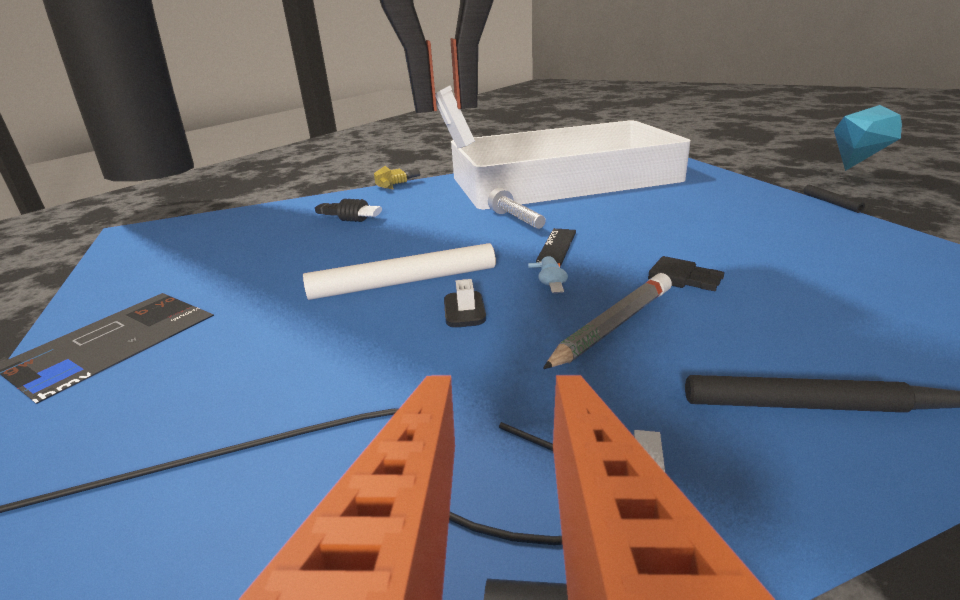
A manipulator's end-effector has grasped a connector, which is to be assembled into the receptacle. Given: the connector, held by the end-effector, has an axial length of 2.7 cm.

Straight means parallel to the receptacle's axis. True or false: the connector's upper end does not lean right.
true
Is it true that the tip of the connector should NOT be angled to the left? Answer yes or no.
no
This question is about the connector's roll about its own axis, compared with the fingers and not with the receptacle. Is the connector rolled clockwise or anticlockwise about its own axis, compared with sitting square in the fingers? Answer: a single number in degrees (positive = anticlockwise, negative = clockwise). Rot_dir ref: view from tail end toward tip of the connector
21
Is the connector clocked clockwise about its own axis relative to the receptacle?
No
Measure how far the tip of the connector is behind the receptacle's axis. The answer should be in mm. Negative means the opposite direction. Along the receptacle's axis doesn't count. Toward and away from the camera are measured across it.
8.9
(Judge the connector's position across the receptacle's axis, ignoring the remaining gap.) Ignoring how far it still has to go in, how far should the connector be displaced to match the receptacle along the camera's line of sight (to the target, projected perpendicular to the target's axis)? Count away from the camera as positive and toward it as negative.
-8.9 mm
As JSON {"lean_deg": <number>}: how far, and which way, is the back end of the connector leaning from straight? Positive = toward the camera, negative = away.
{"lean_deg": -6}
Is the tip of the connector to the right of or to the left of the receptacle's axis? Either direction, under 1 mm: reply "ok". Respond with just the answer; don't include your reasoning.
Right
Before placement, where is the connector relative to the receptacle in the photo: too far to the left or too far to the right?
It's too far to the right.
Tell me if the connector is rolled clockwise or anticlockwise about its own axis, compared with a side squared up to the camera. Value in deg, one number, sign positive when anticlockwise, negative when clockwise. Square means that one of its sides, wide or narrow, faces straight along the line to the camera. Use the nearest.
28
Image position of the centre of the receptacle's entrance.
[464, 284]
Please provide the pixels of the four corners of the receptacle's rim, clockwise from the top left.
[458, 281], [469, 280], [470, 288], [459, 289]
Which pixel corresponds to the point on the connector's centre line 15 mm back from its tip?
[452, 115]
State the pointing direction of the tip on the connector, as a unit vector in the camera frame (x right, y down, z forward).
[0.43, 0.83, 0.36]
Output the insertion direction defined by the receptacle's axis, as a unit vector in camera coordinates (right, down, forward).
[0.05, 0.88, 0.47]
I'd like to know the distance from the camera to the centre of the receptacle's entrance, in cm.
27.9 cm
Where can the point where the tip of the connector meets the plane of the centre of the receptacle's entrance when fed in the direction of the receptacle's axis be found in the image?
[475, 276]
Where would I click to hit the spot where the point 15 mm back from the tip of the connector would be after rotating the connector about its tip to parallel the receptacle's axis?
[464, 112]
